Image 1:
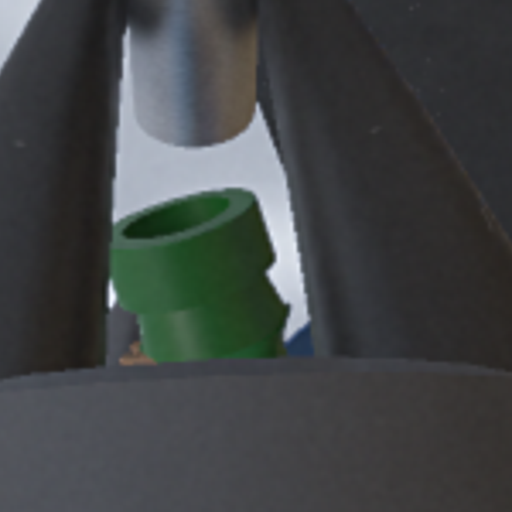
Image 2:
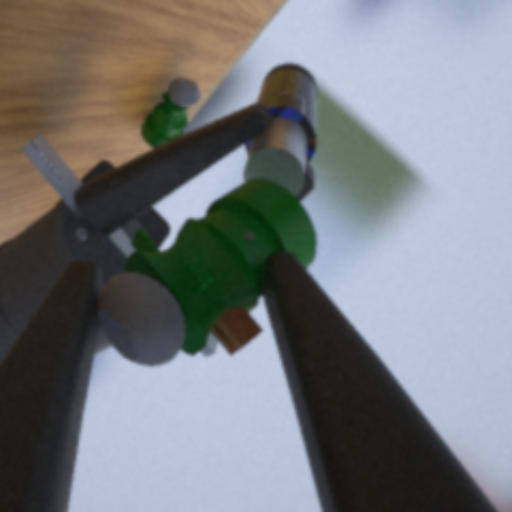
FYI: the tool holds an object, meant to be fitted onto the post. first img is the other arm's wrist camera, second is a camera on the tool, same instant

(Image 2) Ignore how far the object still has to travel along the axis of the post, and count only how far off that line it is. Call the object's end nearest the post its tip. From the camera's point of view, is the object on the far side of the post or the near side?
The far side

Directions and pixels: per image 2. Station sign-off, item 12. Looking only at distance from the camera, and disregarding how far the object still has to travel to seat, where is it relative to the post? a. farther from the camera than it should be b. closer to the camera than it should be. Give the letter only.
a

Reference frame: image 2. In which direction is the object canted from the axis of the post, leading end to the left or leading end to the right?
right

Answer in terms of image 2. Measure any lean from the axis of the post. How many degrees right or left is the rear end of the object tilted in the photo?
33° left.

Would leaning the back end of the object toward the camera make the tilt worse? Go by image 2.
No
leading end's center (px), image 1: (175, 217)
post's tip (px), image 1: (194, 107)
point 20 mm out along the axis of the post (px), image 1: (197, 198)
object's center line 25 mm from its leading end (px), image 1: (220, 343)
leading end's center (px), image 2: (273, 226)
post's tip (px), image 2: (273, 176)
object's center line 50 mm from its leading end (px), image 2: (122, 332)
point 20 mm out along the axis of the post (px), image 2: (267, 207)
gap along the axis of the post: 24.4 mm
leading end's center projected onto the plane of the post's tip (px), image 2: (280, 186)
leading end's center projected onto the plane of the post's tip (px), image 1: (169, 109)

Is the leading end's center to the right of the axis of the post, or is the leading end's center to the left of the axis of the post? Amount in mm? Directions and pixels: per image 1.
left, 3.8 mm
